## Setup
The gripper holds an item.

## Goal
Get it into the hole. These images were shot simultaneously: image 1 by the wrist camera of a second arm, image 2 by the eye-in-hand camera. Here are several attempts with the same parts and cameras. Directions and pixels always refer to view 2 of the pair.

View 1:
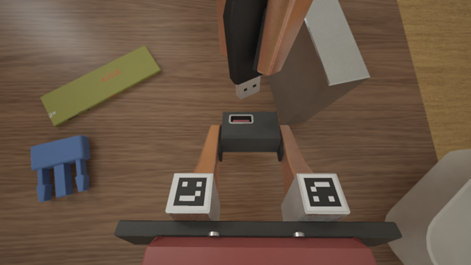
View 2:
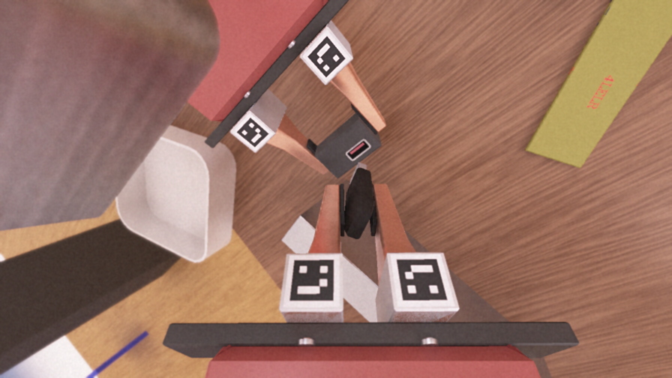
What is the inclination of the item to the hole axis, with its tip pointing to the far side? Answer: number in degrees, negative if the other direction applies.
5

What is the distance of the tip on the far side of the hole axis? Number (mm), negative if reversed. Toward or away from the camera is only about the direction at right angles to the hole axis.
5

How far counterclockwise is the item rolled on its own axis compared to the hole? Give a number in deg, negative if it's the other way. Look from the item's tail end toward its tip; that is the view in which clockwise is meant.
28

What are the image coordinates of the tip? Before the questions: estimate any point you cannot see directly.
(358, 173)

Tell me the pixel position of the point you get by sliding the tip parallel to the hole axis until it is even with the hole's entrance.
(357, 158)

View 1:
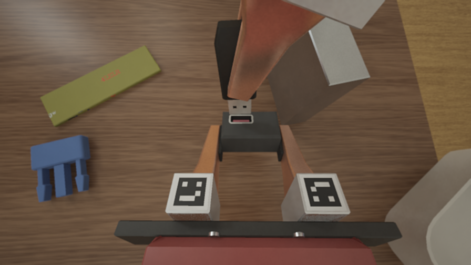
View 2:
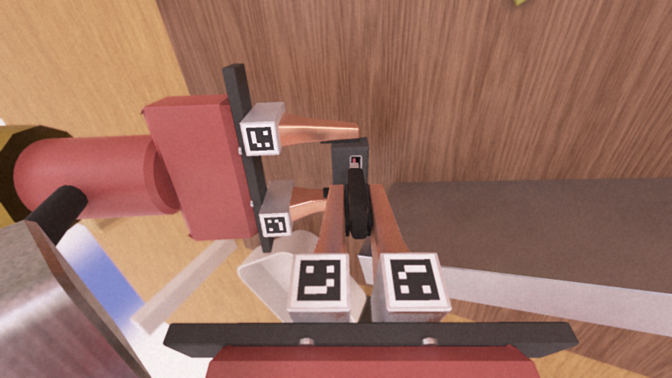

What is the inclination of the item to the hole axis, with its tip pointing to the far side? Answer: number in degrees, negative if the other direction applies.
2

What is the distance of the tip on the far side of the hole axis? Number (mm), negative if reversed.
-1

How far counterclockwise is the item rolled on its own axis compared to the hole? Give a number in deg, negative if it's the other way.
0

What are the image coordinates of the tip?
(353, 173)

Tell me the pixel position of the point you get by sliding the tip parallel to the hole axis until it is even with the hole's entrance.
(353, 166)

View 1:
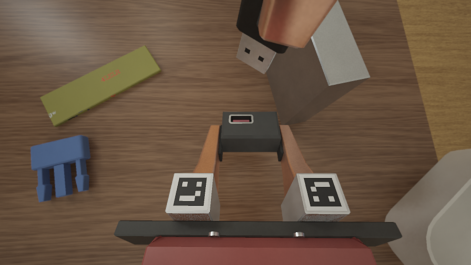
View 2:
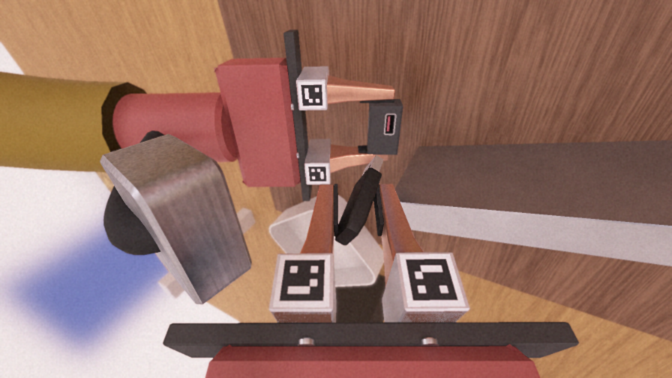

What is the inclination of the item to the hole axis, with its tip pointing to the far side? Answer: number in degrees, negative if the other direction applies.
-8

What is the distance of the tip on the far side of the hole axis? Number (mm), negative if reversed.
1

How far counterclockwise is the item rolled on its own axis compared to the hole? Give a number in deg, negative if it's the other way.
-28

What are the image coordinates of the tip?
(374, 164)

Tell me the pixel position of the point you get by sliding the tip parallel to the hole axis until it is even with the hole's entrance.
(371, 129)

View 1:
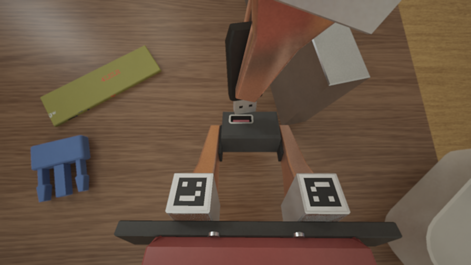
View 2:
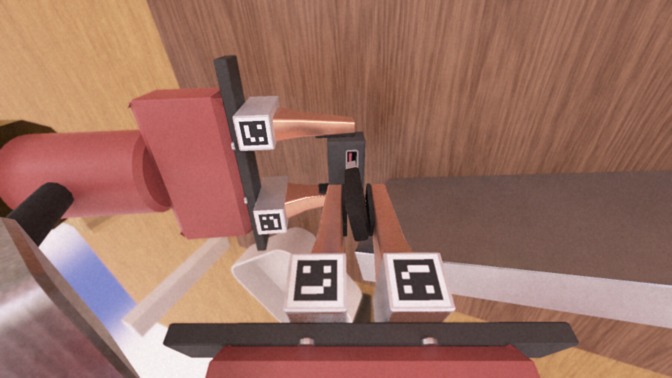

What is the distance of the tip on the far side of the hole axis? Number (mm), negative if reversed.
2

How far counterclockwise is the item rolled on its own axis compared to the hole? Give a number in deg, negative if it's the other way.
12

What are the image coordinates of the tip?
(353, 171)

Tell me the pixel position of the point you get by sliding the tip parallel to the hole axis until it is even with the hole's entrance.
(352, 165)

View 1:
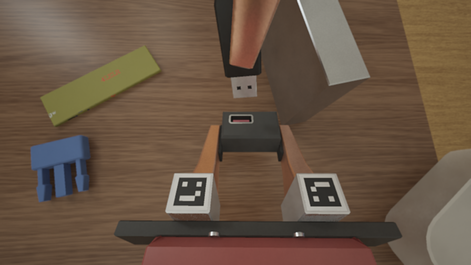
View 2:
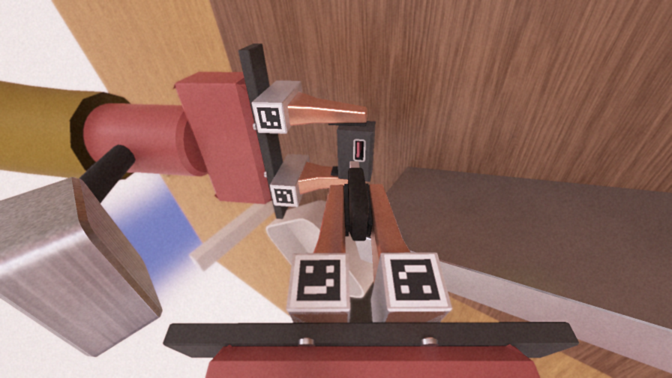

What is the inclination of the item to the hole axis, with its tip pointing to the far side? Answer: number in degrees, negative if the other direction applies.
8

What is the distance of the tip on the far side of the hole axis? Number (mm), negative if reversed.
2

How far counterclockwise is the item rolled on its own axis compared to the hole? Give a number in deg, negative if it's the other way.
-1

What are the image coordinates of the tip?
(353, 171)

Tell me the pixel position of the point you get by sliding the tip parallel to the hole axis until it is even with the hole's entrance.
(359, 153)
